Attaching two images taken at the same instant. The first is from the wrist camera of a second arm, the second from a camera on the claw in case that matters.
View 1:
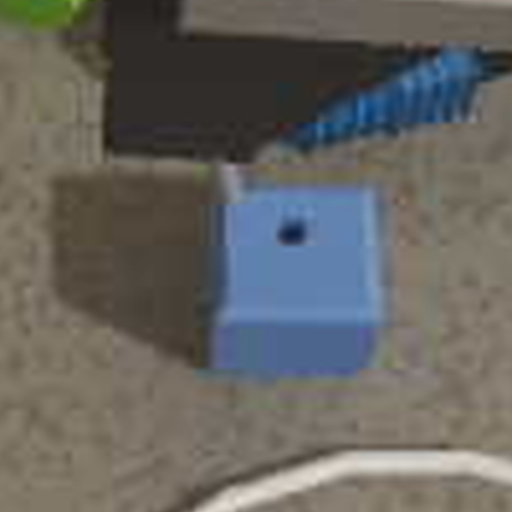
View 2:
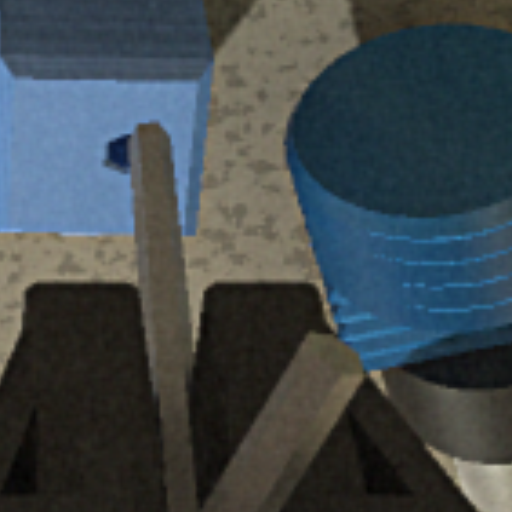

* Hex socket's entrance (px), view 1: x=290, y=230
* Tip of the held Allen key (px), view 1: x=231, y=198
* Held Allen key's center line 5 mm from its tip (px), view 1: x=226, y=183
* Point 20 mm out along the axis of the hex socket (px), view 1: x=303, y=162
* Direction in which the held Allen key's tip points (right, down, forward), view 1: [0.22, 0.40, 0.89]
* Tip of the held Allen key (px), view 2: x=149, y=137
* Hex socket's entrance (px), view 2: x=126, y=154
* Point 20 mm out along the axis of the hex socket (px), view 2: x=143, y=306
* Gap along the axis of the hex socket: 7.8 mm
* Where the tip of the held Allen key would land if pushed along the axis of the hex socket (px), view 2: x=142, y=84
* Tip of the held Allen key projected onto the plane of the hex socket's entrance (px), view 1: x=228, y=223

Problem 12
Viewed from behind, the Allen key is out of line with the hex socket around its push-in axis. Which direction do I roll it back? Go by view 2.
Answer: Counterclockwise

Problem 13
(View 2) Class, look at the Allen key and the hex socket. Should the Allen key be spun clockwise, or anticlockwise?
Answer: anticlockwise

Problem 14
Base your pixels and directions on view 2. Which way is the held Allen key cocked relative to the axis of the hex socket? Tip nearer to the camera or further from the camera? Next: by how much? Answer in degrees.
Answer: Further, 10 degrees

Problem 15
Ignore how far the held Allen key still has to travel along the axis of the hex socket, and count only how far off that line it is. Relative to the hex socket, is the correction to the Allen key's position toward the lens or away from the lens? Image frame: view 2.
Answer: Away from the lens

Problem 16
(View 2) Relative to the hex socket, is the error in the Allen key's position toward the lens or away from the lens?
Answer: Toward the lens

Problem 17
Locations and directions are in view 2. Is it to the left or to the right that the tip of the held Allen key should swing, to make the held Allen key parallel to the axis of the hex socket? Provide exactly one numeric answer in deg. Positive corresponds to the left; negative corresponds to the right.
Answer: 1

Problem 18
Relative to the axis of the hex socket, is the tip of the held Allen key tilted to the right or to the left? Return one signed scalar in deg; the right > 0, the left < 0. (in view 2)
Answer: 1
